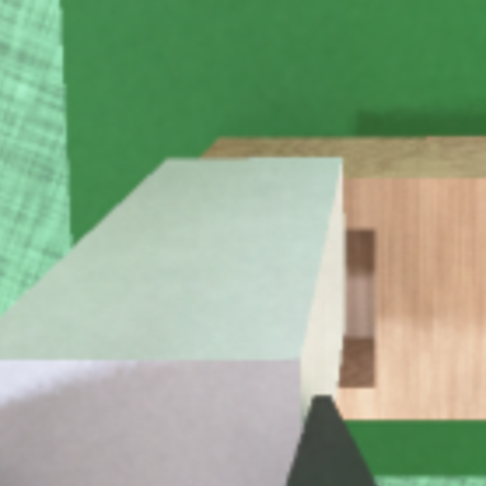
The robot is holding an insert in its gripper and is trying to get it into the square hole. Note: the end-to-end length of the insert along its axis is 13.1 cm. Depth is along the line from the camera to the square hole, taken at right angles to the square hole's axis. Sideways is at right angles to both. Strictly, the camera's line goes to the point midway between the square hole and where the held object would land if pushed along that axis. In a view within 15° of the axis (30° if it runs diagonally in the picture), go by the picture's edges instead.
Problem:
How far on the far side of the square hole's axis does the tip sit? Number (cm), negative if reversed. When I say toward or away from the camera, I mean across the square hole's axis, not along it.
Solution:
-1.5
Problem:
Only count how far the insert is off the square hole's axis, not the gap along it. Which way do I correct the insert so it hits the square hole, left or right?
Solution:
right
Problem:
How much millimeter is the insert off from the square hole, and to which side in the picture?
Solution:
13 mm to the left
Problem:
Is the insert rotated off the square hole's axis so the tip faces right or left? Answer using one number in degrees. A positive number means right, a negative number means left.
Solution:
-0.4
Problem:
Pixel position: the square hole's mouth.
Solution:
[293, 309]
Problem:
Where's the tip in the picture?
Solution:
[257, 243]
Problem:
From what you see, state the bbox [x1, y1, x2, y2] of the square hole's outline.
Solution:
[209, 229, 376, 388]
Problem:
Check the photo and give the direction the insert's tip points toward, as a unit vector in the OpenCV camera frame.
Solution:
[-0.01, -0.17, 0.98]
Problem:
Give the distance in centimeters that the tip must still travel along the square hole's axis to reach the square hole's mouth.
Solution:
Can't tell exactly at this size: roughly 0 to 2.7 cm. A closer look would settle it.
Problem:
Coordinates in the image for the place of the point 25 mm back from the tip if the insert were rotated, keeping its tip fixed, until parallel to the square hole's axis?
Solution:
[243, 273]
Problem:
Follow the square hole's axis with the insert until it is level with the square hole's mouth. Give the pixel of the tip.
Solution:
[263, 229]
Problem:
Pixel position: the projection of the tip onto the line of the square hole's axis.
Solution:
[288, 327]
